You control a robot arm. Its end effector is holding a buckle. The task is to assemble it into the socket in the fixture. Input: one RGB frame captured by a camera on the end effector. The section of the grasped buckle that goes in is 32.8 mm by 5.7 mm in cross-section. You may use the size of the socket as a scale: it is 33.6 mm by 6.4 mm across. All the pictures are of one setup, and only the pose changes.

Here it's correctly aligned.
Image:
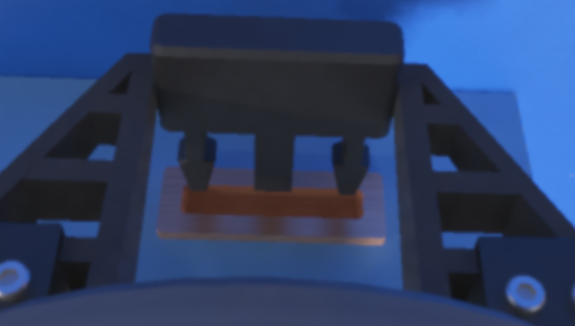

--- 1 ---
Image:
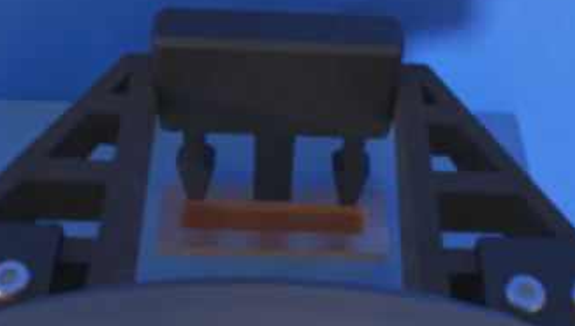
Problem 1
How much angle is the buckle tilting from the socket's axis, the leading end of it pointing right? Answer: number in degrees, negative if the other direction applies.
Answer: 0
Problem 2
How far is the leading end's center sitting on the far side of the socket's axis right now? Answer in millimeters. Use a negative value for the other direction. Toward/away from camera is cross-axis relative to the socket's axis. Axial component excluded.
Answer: 0
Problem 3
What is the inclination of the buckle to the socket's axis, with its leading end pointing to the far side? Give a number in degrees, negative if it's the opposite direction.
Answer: 0
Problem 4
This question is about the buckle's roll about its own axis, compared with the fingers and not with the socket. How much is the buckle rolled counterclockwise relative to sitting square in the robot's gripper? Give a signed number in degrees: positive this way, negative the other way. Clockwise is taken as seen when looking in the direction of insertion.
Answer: 0
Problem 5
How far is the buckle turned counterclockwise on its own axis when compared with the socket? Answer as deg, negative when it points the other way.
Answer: 0

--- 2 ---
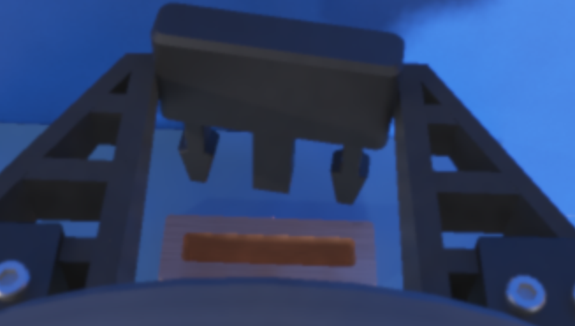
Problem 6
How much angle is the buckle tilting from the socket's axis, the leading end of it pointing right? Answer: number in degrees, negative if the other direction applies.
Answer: 1
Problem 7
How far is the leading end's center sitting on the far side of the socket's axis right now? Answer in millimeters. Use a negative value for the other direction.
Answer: 3
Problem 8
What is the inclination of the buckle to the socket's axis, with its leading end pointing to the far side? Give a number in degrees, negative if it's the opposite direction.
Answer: 0
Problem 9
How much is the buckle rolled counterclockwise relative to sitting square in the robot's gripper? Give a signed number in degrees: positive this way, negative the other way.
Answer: -8
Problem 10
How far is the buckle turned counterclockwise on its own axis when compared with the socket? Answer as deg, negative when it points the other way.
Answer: -8
